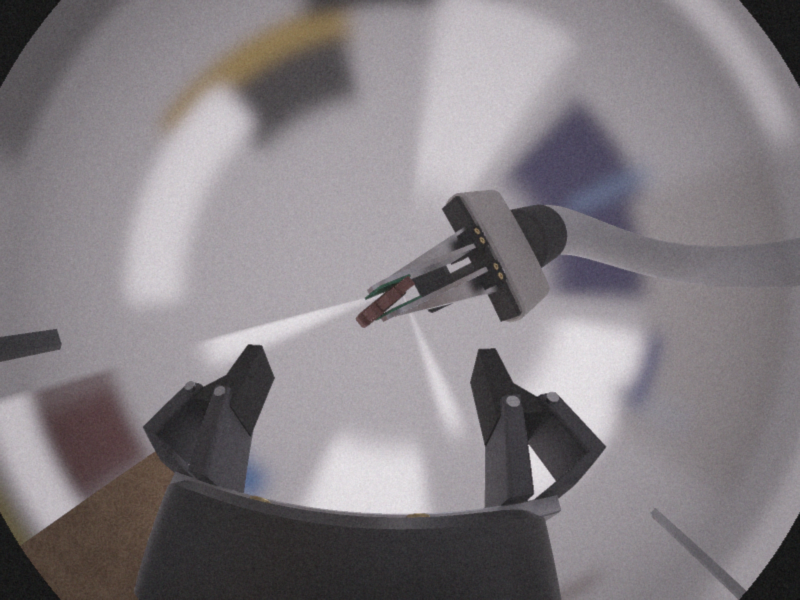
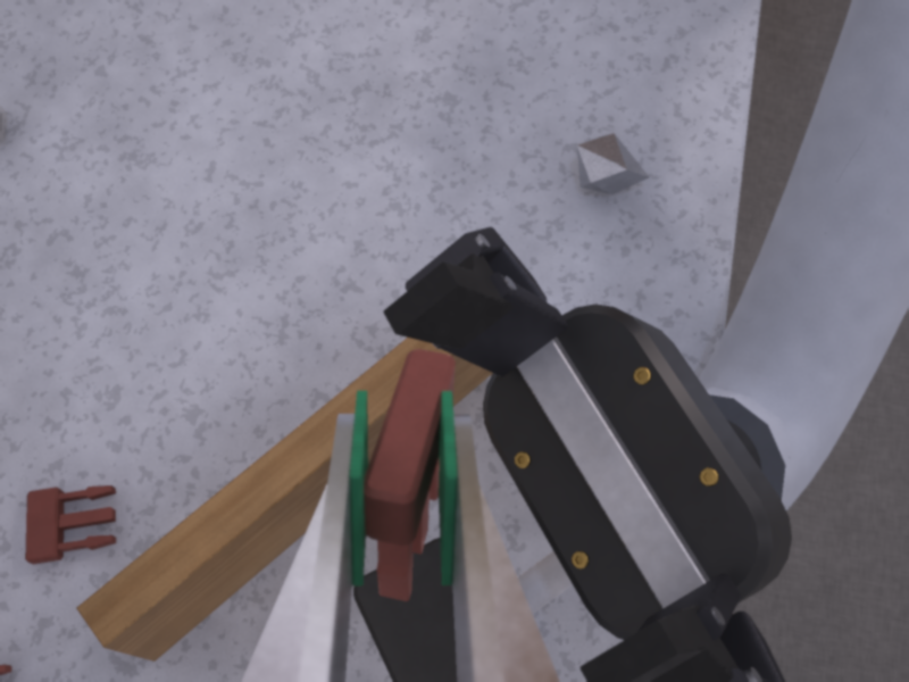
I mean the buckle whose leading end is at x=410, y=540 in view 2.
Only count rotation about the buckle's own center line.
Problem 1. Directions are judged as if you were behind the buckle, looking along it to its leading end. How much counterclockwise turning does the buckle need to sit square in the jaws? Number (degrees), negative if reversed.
14.0
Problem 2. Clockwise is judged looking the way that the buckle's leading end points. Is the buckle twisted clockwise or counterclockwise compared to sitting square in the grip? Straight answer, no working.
clockwise
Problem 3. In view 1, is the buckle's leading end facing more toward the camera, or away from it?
toward
